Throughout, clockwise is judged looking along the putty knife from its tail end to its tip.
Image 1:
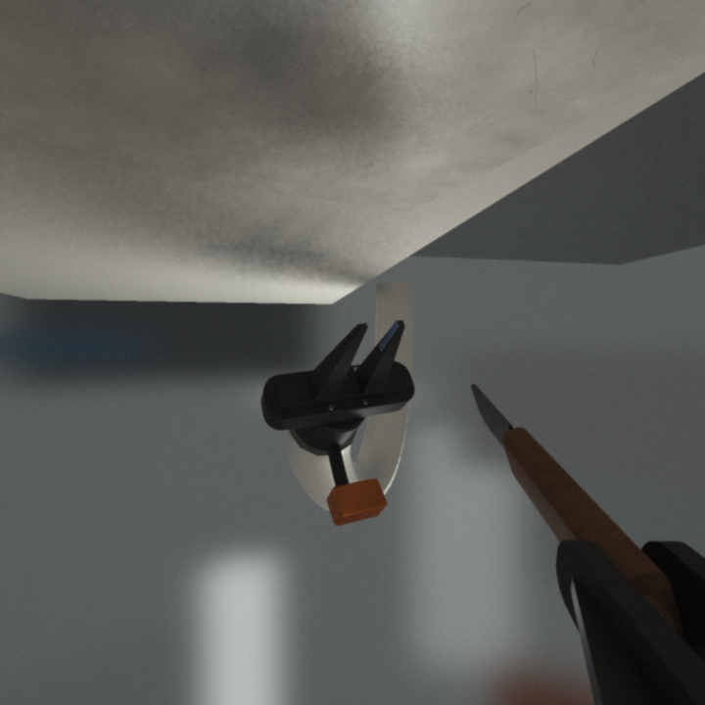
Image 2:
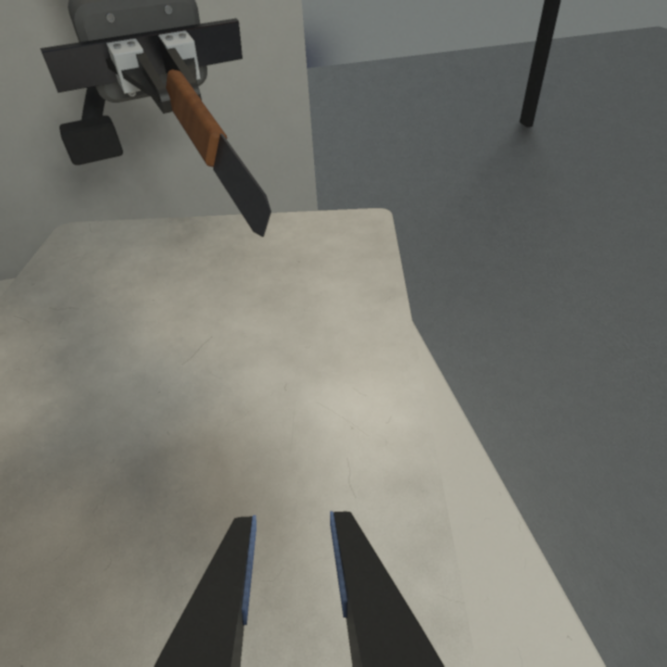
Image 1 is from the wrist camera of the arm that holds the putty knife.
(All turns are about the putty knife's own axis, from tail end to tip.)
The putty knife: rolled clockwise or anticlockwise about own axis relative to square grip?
Anticlockwise
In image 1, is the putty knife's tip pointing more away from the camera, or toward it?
Away
